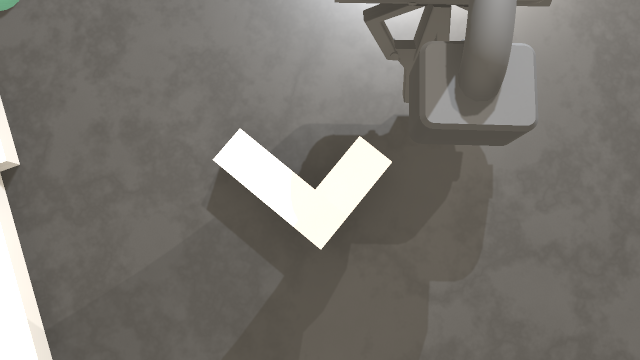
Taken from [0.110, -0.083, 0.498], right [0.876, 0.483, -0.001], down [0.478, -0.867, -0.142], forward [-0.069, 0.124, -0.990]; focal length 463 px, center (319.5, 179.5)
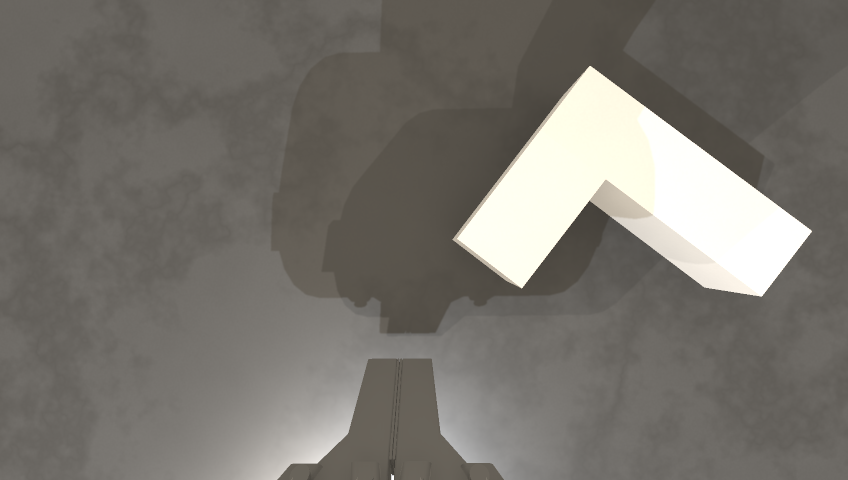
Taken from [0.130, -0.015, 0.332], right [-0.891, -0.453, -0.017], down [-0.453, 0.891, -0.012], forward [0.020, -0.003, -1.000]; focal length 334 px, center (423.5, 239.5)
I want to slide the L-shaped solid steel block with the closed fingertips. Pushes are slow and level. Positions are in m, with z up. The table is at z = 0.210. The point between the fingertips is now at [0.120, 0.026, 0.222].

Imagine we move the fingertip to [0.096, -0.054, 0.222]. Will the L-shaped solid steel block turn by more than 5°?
Yes.

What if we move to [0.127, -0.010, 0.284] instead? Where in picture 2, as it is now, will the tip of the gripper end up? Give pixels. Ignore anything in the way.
[431, 283]

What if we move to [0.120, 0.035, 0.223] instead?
[387, 392]
